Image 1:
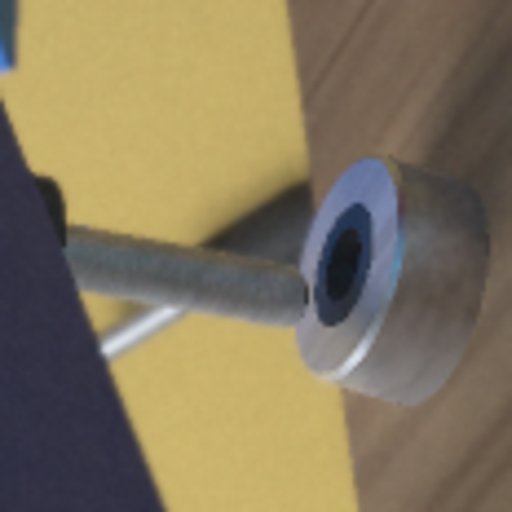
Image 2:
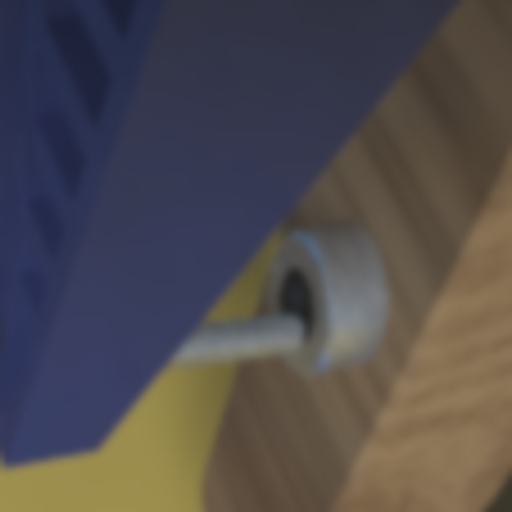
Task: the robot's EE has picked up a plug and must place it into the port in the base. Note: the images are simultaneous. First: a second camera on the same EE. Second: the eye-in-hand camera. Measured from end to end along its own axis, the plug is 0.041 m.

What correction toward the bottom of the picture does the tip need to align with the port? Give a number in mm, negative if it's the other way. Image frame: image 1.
-2.9

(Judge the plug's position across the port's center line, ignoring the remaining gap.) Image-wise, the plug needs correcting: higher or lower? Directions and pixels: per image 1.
Higher

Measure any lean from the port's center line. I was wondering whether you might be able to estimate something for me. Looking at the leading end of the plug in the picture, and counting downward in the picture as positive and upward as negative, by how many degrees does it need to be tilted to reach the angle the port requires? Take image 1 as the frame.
+5°

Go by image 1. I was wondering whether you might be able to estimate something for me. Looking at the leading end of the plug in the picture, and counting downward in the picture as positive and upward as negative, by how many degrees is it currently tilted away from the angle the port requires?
-5°

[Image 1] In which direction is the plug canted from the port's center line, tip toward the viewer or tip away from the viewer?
Away

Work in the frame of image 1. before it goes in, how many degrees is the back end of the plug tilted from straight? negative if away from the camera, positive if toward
+7°

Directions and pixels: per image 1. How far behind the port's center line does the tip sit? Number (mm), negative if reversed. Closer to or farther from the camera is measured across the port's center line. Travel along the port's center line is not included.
2.2
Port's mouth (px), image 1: [343, 265]
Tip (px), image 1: [297, 299]
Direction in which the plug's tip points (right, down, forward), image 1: [0.94, 0.22, 0.26]
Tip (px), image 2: [297, 333]
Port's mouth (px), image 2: [296, 306]
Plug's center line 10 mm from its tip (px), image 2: [206, 343]
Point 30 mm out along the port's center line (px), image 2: [17, 371]
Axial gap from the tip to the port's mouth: 1.5 mm
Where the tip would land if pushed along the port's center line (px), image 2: [310, 330]
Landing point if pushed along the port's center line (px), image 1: [318, 305]
